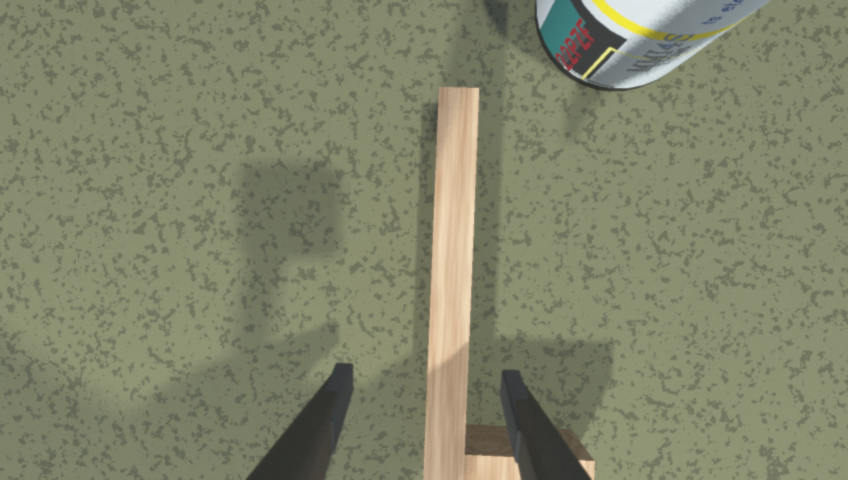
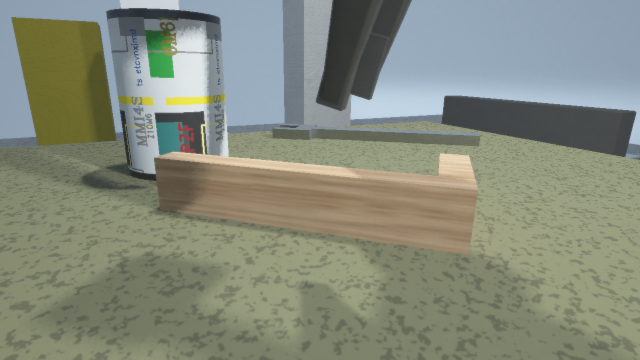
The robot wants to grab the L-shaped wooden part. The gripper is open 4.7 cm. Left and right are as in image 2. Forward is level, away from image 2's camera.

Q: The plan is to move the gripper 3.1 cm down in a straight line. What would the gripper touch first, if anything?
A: Nothing
